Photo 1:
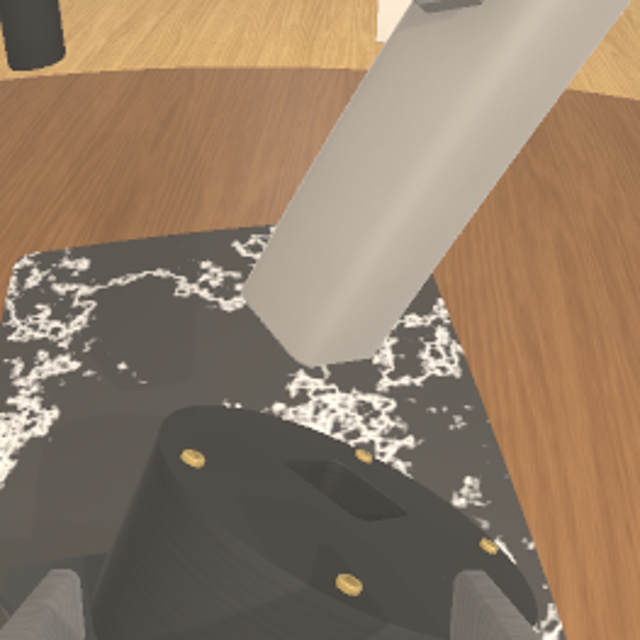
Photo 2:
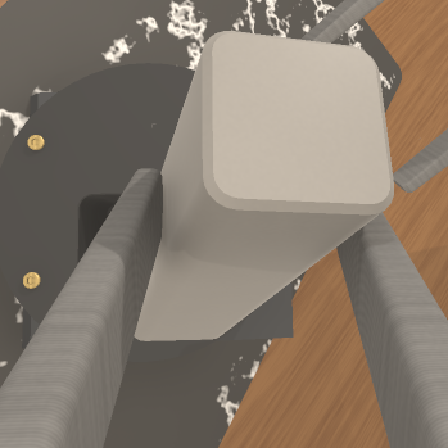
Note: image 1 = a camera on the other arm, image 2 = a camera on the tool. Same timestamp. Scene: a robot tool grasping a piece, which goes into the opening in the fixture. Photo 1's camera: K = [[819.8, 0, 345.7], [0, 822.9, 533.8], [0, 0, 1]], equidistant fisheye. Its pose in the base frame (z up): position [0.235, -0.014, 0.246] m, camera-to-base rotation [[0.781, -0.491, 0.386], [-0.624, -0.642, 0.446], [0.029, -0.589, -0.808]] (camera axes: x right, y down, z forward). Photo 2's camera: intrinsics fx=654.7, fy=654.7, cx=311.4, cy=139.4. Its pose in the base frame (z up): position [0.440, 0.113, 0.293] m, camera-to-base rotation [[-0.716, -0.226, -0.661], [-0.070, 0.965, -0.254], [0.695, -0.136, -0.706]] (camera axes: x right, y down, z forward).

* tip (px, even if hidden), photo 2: (178, 292)
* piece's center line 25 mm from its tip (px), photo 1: (357, 245)
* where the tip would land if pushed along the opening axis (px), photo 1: (245, 451)
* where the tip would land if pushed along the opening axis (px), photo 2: (189, 285)

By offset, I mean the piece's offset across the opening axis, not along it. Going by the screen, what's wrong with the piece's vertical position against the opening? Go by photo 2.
It's low

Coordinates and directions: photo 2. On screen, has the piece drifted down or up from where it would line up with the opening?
Down
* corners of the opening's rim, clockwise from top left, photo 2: (78, 195), (161, 193), (161, 274), (77, 278)

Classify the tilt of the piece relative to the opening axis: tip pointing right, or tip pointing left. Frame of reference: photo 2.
left

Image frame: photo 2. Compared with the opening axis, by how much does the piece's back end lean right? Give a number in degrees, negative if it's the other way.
13

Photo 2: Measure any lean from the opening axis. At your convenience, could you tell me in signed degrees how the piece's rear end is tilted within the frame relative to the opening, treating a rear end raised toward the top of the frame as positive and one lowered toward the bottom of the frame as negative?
+16°

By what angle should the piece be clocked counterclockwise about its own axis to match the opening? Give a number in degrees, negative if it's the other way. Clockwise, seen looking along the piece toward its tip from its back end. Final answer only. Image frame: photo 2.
1

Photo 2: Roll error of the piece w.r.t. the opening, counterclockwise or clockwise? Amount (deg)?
1° clockwise
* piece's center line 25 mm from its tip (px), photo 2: (192, 272)
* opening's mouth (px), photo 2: (119, 234)
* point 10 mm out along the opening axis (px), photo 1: (365, 455)
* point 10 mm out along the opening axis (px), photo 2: (114, 234)
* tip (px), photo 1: (306, 325)
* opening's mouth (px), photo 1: (348, 487)
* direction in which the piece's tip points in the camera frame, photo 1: [-0.48, 0.60, 0.64]
